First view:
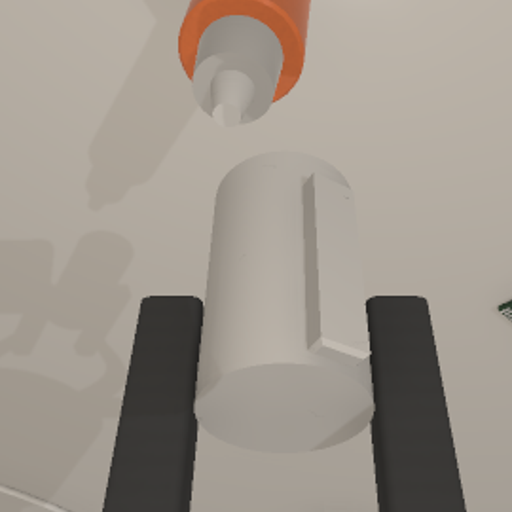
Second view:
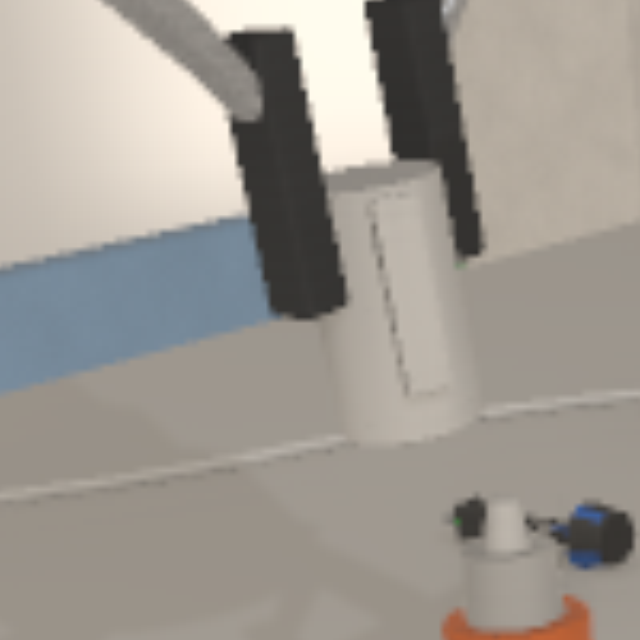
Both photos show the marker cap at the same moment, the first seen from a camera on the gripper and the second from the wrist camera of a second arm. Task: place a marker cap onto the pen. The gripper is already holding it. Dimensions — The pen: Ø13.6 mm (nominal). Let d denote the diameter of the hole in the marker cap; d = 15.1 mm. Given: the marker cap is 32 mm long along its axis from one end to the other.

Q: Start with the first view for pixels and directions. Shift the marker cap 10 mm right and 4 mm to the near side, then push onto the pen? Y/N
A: No. That move goes the wrong way. Swing the marker cap's rear end 4.4 degrees left, pivoting on its leading end. Move the marker cap 10 mm left and 4 mm to the near side. Then guide it straight on.

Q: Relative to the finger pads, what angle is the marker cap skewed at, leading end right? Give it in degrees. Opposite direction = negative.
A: 0.0

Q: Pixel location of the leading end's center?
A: (284, 204)

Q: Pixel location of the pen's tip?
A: (226, 115)

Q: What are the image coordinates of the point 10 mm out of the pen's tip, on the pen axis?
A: (216, 159)

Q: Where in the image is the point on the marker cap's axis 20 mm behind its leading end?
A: (284, 322)

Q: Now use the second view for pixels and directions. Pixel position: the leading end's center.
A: (413, 423)

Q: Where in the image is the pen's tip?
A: (502, 499)

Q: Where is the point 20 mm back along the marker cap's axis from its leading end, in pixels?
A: (383, 270)

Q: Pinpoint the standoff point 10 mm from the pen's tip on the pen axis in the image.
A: (493, 425)

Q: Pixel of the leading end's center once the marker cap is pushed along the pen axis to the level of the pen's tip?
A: (425, 513)

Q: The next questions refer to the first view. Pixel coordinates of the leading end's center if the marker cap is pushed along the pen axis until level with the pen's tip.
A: (290, 149)

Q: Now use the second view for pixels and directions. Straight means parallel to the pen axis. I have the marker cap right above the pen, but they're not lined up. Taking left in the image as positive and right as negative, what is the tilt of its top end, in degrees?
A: 3.5°
